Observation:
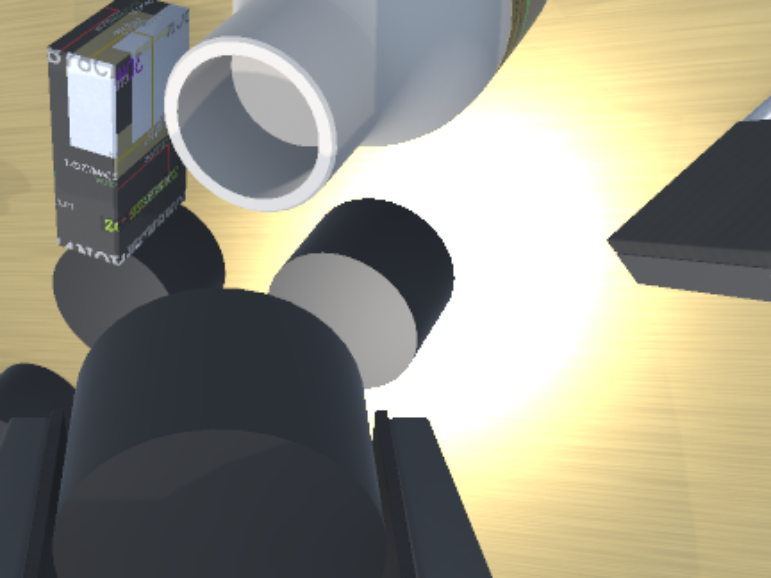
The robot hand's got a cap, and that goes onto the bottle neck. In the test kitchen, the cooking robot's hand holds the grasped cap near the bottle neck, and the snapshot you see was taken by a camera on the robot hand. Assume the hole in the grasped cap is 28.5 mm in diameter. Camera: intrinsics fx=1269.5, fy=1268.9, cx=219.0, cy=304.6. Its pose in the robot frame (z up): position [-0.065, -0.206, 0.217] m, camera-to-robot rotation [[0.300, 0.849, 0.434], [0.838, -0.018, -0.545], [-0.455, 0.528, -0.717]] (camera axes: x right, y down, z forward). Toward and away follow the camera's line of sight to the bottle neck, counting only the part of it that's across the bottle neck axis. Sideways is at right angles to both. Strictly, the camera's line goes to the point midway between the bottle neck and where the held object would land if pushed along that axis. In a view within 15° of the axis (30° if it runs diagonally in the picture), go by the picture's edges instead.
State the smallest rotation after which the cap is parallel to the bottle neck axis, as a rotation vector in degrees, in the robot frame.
[26, -7, 0]

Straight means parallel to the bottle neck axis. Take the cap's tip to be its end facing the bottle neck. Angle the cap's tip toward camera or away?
toward

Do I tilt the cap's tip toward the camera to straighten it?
Yes.

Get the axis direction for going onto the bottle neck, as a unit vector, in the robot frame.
[0.00, 0.00, -1.00]

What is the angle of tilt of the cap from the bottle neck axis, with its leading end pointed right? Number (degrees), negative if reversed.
-21.4

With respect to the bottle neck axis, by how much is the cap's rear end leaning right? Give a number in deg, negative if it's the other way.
21.4

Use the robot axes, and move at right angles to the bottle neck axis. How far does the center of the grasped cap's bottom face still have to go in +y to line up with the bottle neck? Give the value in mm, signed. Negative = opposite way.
-14

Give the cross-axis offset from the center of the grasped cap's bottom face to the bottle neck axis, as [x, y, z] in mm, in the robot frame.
[-15.5, -13.5, 0.0]

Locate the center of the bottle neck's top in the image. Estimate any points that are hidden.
(246, 129)

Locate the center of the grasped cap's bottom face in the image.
(219, 406)

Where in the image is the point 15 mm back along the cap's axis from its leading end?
(219, 497)

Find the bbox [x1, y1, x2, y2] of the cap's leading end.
[75, 286, 363, 511]

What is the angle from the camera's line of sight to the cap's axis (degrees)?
39.2

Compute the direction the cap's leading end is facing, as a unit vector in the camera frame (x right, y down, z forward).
[0.00, -0.57, 0.82]

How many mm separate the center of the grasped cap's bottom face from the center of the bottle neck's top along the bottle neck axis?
43 mm

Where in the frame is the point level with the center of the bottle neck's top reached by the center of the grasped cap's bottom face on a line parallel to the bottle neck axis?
(362, 222)

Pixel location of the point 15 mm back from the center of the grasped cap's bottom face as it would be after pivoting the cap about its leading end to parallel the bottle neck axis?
(154, 489)
